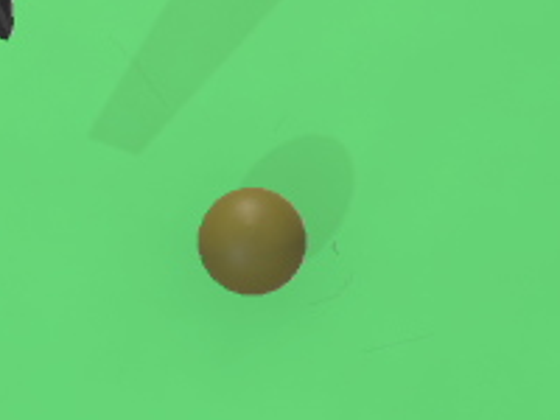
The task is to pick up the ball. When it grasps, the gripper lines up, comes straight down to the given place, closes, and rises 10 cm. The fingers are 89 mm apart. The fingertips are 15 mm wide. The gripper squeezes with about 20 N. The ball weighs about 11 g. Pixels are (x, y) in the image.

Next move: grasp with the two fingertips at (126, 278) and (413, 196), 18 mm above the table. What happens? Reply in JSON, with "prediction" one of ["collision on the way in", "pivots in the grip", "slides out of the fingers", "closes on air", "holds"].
{"prediction": "holds"}
